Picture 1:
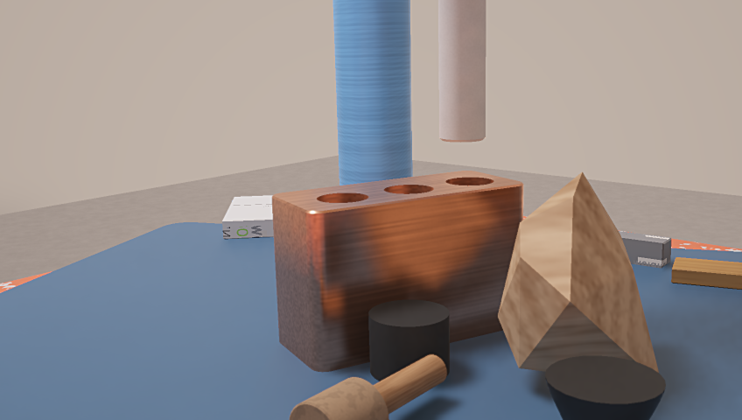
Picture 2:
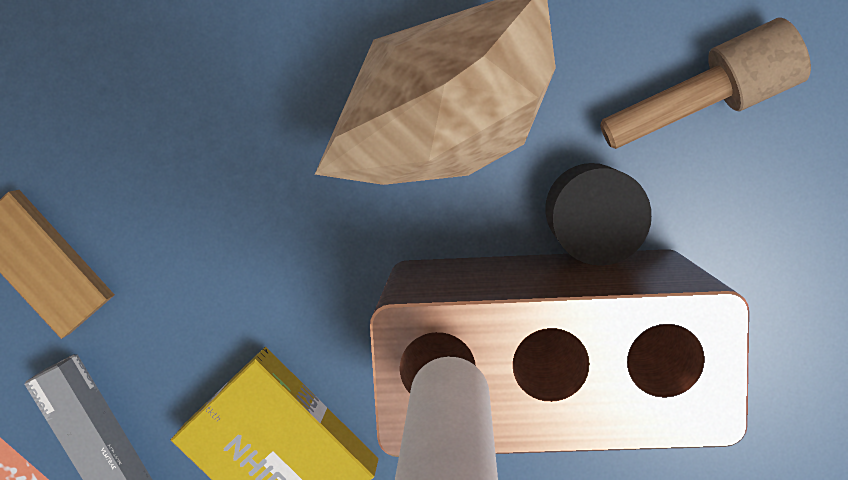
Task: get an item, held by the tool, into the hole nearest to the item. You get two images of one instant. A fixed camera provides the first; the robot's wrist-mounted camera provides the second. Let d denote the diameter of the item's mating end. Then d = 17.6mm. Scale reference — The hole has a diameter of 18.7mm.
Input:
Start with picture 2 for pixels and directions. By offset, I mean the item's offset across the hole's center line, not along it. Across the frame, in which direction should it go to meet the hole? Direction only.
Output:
left

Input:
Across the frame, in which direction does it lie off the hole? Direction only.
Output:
right
